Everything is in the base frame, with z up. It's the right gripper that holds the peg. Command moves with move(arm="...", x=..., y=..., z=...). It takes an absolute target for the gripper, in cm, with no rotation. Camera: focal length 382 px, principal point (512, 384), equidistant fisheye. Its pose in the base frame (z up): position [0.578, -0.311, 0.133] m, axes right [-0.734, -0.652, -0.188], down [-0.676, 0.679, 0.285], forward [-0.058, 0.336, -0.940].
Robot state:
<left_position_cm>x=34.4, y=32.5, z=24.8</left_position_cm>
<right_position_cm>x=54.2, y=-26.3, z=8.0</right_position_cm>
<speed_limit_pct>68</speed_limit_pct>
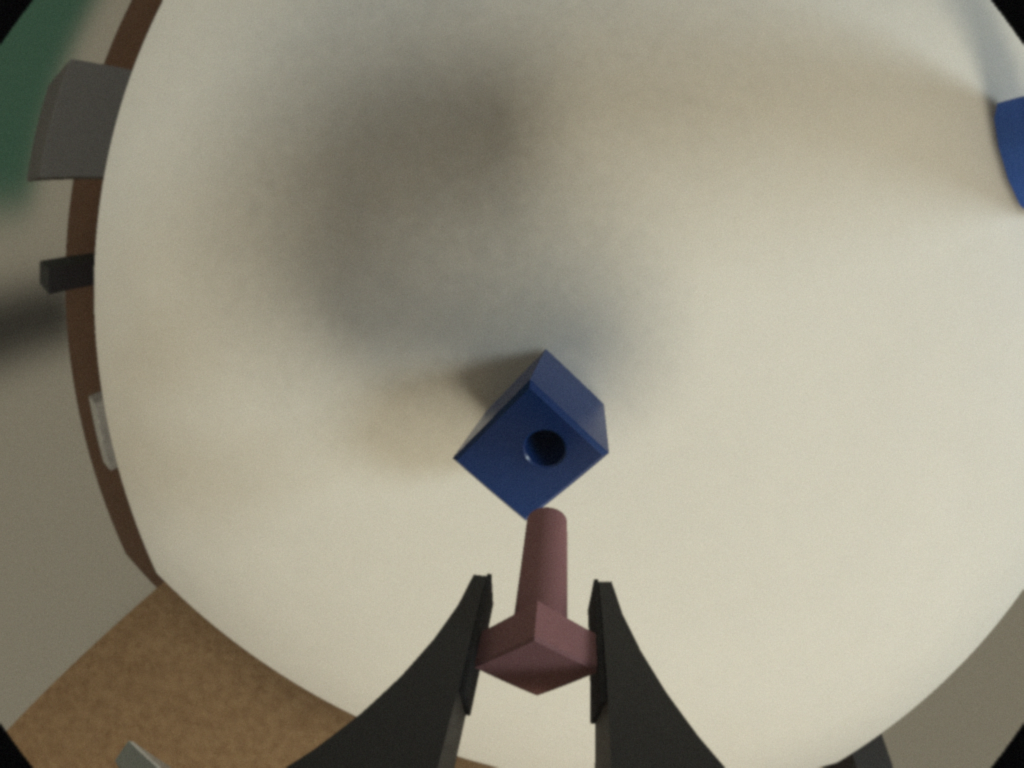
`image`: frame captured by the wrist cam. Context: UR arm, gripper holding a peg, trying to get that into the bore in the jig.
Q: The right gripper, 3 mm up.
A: move(arm="right", x=54.2, y=-26.3, z=8.3)
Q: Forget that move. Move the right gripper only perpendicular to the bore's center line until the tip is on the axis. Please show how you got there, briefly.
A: Now at x=54.2, y=-26.3, z=8.0
Move by x=0.8, y=-0.4, z=0.0
x: 54.2 + 0.8 = 55.0
y: -26.3 - 0.4 = -26.7
z: 8.0 + 0.0 = 8.0
So: move(arm="right", x=55.0, y=-26.7, z=8.0)
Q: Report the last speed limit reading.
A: 68%
